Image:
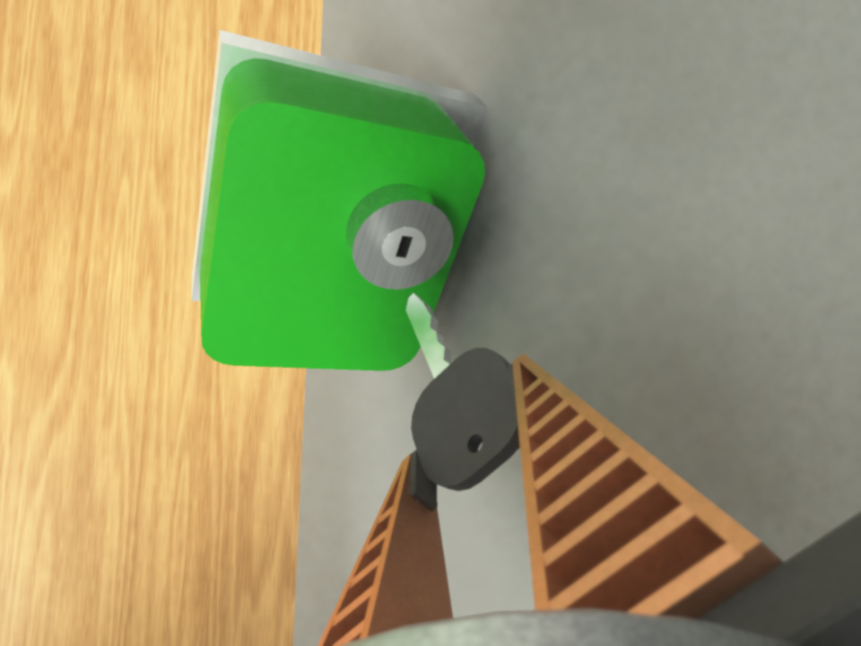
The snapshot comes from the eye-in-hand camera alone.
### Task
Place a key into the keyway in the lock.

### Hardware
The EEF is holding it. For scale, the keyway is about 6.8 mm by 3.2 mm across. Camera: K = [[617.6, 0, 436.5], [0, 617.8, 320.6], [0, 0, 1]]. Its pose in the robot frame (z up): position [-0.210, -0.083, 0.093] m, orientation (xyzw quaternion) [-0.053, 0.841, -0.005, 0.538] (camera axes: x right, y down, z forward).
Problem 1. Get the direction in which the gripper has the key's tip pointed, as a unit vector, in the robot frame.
[0.84, -0.55, -0.01]
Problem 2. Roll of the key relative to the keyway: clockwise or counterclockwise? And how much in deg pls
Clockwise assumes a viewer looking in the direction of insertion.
28° clockwise
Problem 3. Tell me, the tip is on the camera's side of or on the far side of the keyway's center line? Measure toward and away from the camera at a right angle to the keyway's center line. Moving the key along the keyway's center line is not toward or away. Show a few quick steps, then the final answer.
Tip at [414, 297], keyway at [404, 246]
Gap along the axis ≈ 11.7 mm
Pushed straight in, it lands at [403, 273]
Its miss has a component of 23.6 px away from the camera
Scale that way ≈ 2.94 px/mm
Offset = 23.6 / 2.94 = 8.0 mm
Answer: Far side
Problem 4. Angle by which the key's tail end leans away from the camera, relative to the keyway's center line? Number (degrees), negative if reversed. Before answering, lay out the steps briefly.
Tip at [414, 297]
50 mm back along its center line: [477, 439]
If it were straight, that would be at [479, 439]
The difference has a component of 1.0 px towards the camera
At about 2.89 px/mm, that's 1.0 / 2.89 = 0.3 mm
Its tail end leans asin(0.3 / 50) = 0° that way
Answer: 0
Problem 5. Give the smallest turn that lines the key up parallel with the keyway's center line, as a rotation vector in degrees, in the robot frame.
[0, -1, 0]
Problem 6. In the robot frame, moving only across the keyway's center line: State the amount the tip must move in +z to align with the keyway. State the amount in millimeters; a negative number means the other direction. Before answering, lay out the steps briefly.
Move right ≈ 3.3 mm, along [-0.33, -0.51, -0.79]
Move away from the camera ≈ -8.0 mm, along [0.43, 0.66, -0.61]
z: 3.3 × -0.79 + -8.0 × -0.61 = 2.3 mm
Answer: 2.3
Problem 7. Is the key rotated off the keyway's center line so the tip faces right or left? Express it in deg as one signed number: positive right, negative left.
0
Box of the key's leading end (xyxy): [408, 293, 420, 302]
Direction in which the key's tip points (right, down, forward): [-0.29, -0.61, 0.74]
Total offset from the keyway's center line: 8.7 mm
